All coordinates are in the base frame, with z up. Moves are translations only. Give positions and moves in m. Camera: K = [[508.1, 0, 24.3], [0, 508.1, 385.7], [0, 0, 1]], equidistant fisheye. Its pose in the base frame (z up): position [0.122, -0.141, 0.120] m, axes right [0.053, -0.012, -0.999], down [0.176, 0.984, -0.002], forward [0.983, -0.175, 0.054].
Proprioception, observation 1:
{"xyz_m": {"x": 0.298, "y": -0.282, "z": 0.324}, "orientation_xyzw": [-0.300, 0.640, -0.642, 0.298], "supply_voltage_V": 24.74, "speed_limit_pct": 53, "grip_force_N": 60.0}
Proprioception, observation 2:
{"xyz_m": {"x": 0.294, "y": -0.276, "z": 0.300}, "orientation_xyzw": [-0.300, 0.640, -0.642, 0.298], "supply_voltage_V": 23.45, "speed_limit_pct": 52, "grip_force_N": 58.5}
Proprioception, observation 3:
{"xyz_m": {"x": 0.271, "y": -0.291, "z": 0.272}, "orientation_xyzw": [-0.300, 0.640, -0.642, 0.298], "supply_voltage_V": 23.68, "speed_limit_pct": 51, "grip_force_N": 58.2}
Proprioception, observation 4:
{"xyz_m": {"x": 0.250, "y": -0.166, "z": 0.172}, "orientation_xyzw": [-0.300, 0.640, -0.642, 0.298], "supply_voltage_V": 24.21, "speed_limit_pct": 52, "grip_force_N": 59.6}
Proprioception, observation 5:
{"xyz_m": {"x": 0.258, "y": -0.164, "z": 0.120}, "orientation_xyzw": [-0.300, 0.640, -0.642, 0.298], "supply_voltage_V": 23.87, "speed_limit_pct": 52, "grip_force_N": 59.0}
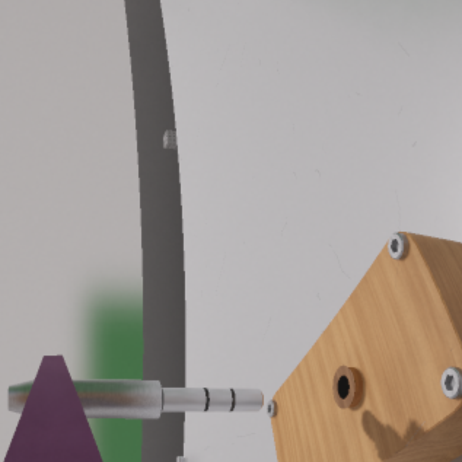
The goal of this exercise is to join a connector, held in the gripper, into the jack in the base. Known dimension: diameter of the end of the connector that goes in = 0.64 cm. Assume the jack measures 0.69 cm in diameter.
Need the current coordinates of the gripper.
{"x": 0.258, "y": -0.164, "z": 0.120}
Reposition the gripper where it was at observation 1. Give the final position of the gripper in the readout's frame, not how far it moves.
{"x": 0.298, "y": -0.282, "z": 0.324}
